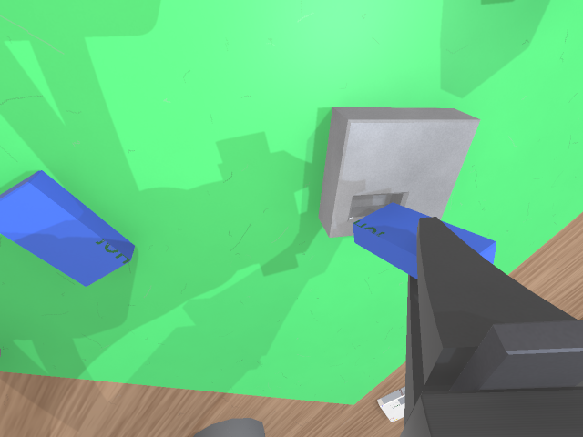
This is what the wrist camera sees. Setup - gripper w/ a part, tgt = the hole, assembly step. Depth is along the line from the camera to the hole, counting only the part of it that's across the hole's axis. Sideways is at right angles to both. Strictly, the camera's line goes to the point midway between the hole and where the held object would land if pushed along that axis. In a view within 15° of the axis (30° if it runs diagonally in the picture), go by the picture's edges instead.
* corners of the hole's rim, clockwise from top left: (355, 198), (405, 195), (399, 215), (351, 219)
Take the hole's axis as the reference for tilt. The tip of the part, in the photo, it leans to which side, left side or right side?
left
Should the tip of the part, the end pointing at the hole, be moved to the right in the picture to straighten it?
Yes
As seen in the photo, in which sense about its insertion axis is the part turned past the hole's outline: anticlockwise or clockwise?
anticlockwise
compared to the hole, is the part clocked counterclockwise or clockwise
counterclockwise
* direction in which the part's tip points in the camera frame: [-0.53, -0.33, 0.78]
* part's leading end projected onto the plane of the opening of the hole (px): (367, 215)
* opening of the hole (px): (378, 207)
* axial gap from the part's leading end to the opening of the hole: 6.2 mm
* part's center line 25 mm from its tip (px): (412, 240)
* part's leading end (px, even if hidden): (372, 221)
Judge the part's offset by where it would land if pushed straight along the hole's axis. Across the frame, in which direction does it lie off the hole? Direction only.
left
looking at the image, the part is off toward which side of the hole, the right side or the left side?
the left side
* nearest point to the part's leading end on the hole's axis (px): (383, 213)
